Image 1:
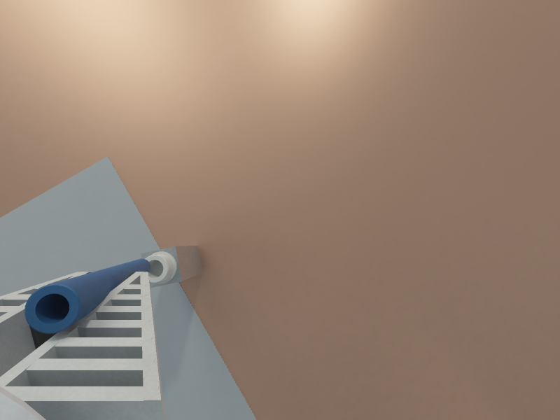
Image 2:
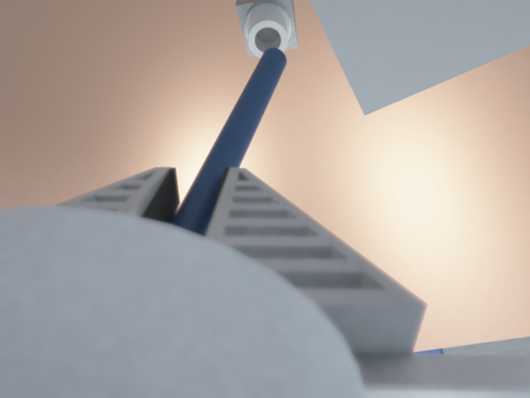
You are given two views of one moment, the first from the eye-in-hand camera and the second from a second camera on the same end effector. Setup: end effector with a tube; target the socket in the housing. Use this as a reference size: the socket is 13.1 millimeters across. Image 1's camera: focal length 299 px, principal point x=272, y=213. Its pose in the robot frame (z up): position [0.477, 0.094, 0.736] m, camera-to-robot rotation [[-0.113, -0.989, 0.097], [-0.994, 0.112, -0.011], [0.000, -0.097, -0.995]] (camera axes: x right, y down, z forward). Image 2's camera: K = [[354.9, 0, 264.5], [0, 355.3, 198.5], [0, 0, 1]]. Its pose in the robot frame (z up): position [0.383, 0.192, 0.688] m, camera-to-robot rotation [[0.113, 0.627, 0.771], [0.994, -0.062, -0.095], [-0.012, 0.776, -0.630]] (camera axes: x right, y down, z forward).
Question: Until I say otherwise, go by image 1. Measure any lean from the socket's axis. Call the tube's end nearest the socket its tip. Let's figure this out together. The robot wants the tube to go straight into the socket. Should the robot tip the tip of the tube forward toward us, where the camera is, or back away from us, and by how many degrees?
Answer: Forward toward us, 15 degrees.
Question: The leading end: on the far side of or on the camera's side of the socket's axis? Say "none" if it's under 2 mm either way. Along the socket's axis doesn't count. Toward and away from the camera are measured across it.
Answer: Far side
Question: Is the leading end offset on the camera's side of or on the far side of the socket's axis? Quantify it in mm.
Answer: 2.7 mm to the far side
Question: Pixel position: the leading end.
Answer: x=141, y=267
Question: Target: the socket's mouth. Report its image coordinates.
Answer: x=154, y=268
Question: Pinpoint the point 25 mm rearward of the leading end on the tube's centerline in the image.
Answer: x=134, y=270
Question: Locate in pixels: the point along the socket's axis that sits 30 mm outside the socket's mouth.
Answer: x=135, y=273
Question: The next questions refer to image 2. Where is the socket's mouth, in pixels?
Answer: x=267, y=40
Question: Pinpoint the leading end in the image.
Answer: x=274, y=59
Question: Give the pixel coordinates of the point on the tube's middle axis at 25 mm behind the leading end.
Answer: x=259, y=89
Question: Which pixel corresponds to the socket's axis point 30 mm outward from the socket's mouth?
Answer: x=267, y=74
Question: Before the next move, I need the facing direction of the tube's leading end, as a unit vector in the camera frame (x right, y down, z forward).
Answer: [0.27, -0.75, 0.60]
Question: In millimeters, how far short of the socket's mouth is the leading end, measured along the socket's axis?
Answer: 13.9 mm
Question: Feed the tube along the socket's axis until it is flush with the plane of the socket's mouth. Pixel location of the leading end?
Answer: x=274, y=44
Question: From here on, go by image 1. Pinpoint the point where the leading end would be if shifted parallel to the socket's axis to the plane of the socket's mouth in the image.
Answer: x=149, y=265
